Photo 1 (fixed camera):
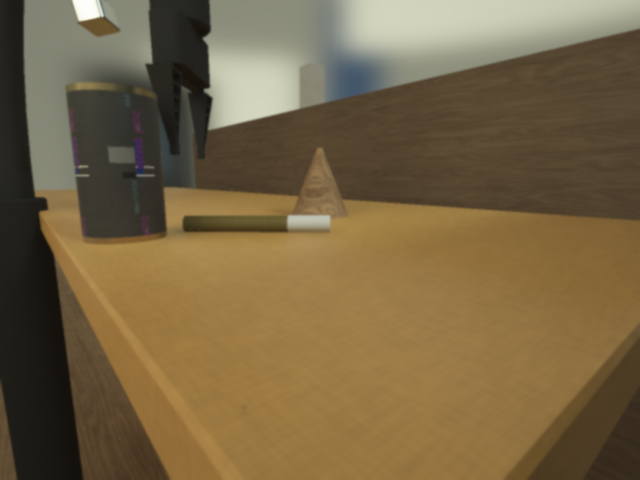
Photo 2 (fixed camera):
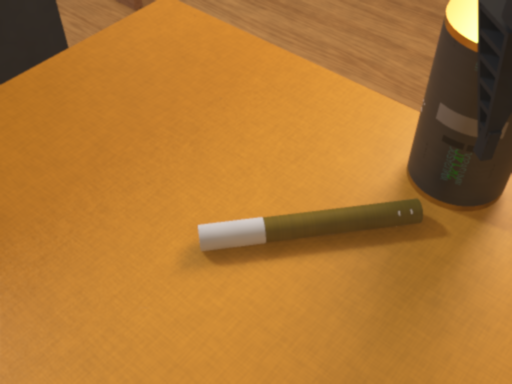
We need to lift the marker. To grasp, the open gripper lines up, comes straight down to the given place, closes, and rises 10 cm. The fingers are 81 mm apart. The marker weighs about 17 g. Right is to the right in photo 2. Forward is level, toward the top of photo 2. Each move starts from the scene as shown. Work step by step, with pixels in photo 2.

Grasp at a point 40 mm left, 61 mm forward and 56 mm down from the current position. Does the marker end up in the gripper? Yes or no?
Open fingertips: (378, 157) and (427, 252)
Their height above the table: 19 mm
Way in: clear.
Between the pads: nothing. They close 3 mm short of it.
Answer: No

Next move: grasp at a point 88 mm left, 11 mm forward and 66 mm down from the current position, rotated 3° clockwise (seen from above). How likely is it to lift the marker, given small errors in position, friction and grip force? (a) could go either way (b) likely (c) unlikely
Open fingertips: (313, 224) and (348, 338)
Their height above the table: 9 mm
Way in: a finger hits the marker at (309, 216).
Answer: c

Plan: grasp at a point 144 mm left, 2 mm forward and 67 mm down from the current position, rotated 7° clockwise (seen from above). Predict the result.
Open fingertips: (229, 236) and (237, 357)
Their height above the table: 7 mm
Way in: a finger hits the marker at (234, 226).
Answer: A finger hits the marker on the way in.

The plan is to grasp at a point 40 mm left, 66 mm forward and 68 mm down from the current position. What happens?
Open fingertips: (375, 165) and (421, 258)
Their height above the table: 7 mm
Way in: clear.
The fingers overlap it by 9 mm from their tips.
Width at the pads: 15 mm
Once gripped, the pads press on it head-on.
Weight: about 17 g
Center of mass: (310, 224), 58 mm horizontally from the middle of where it's gripped
The pads can hold that.
Answer: It's held firmly, and lifts cleanly.
